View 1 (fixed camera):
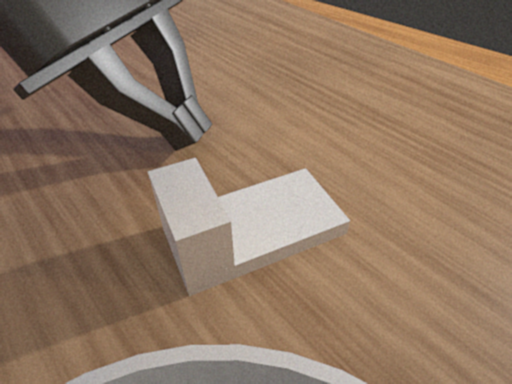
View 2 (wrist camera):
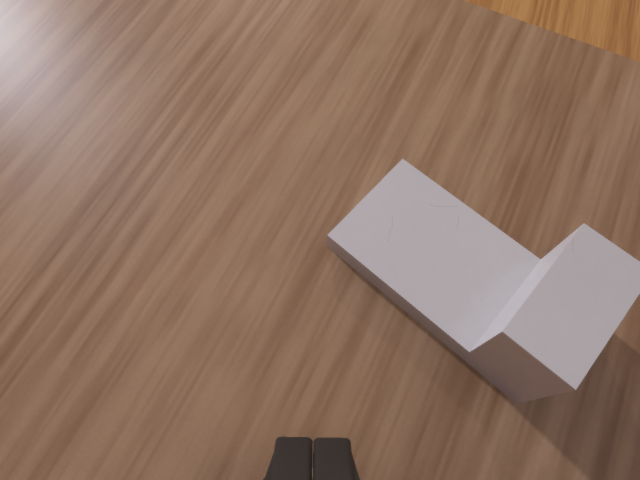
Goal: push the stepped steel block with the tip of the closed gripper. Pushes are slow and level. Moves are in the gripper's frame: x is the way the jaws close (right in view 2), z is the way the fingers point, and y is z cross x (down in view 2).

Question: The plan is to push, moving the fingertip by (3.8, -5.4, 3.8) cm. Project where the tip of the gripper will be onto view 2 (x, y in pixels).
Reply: (425, 260)

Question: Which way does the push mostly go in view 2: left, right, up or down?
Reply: up

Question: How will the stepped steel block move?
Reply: It slides, and turns clockwise by about 15° (seen from above).

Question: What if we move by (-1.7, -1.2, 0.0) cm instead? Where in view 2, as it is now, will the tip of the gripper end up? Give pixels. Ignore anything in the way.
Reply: (255, 429)

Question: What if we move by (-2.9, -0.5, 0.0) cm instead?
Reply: (212, 451)
